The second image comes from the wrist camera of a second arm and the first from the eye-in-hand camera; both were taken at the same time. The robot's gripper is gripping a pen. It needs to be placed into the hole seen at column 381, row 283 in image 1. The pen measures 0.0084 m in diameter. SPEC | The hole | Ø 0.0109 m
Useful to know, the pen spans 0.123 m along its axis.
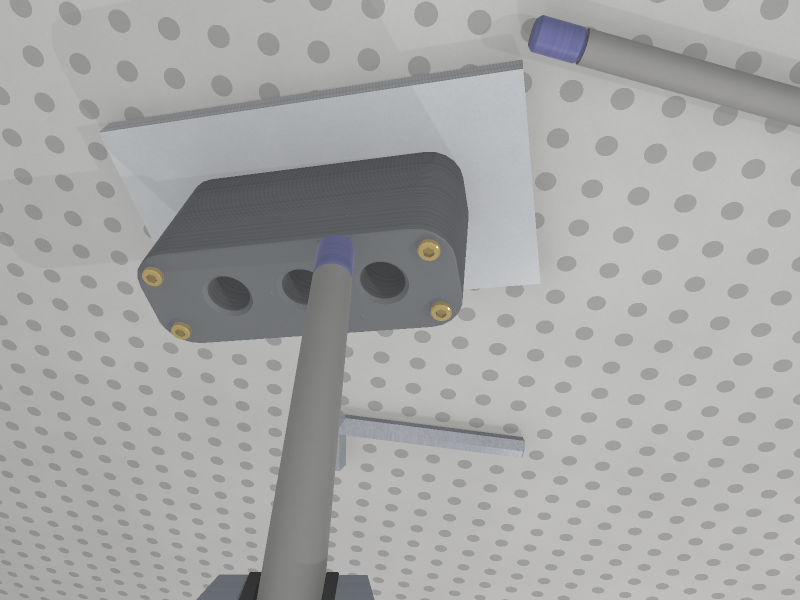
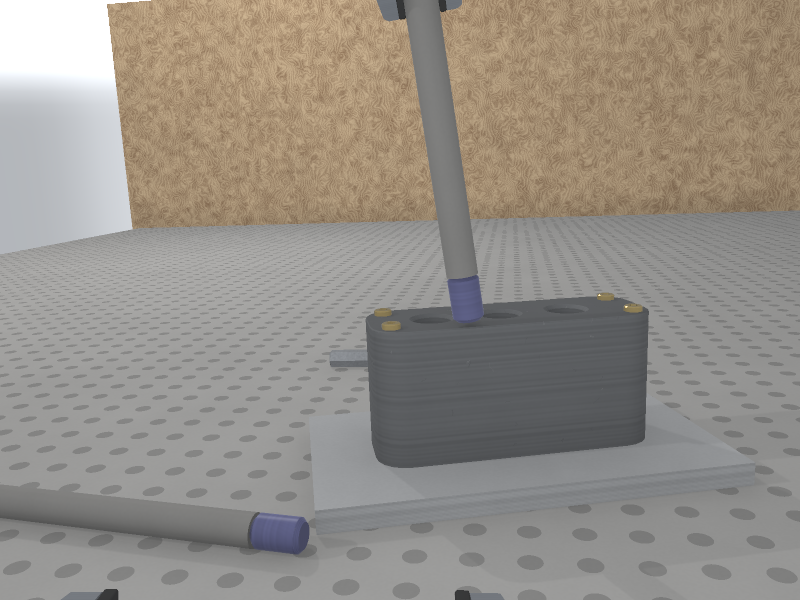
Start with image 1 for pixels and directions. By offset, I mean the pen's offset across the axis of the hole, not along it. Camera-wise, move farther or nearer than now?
Farther

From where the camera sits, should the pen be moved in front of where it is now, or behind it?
behind

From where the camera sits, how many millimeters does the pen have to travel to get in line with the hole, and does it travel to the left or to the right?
12.3 mm, to the right

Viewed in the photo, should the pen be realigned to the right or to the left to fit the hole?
Right

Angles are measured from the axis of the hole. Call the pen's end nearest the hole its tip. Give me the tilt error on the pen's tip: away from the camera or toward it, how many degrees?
Away from the camera, 3°

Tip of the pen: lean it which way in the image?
Right

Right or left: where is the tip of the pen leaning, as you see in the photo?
left

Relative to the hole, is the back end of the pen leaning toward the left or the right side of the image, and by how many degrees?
Toward the right side, 7 degrees
